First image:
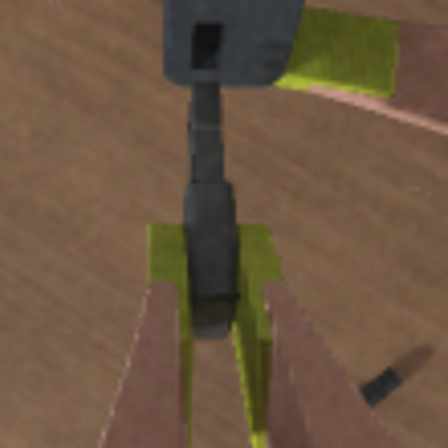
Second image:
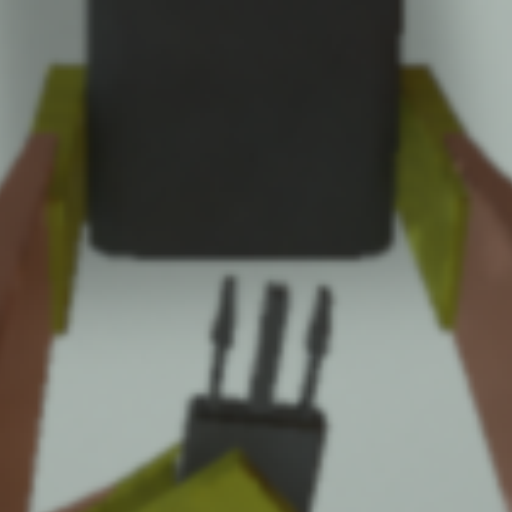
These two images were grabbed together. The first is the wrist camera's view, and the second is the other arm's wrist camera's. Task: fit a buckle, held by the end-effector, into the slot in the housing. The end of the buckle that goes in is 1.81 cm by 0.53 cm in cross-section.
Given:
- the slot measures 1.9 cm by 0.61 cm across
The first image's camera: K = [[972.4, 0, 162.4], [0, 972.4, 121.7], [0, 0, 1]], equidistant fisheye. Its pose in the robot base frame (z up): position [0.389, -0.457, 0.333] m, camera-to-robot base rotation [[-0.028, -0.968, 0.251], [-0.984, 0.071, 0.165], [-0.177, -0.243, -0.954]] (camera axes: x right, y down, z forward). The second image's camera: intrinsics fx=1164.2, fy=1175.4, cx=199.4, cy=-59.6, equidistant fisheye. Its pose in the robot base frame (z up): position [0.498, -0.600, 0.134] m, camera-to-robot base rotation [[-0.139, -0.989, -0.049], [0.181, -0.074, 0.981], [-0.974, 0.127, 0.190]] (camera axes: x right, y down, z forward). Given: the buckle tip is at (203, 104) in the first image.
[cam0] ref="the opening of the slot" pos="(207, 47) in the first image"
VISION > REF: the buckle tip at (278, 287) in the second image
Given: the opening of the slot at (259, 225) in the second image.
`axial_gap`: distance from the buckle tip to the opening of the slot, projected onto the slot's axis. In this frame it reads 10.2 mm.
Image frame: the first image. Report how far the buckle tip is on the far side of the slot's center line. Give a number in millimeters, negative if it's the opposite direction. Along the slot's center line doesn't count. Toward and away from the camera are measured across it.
3
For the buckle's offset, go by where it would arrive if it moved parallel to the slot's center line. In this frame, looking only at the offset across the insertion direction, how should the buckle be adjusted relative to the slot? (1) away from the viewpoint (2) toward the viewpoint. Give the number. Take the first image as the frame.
2
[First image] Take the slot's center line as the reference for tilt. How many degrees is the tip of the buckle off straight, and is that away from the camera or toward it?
7°, away from the camera
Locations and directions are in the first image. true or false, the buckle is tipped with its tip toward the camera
false
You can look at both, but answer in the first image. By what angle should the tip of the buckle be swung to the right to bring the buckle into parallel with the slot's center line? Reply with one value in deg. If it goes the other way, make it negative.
1
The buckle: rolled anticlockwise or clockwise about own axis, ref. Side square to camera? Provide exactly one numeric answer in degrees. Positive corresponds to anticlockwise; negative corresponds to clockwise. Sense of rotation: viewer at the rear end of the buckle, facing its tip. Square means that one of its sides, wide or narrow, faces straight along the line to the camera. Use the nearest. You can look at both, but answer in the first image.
-4
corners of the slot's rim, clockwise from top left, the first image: (193, 22), (227, 22), (220, 70), (189, 69)
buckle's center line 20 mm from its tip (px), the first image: (206, 202)
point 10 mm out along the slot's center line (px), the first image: (208, 96)
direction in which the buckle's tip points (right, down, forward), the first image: [-0.01, -0.87, 0.50]
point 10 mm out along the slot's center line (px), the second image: (257, 288)
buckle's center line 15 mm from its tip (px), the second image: (263, 376)
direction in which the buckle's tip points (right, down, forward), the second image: [0.13, -0.99, -0.07]
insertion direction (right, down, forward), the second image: [0.01, -1.00, -0.08]
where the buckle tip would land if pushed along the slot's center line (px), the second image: (280, 223)
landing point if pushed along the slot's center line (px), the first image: (202, 55)
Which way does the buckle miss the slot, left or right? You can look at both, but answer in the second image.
right
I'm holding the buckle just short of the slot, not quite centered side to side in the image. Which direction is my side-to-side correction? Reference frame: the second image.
Leftward.
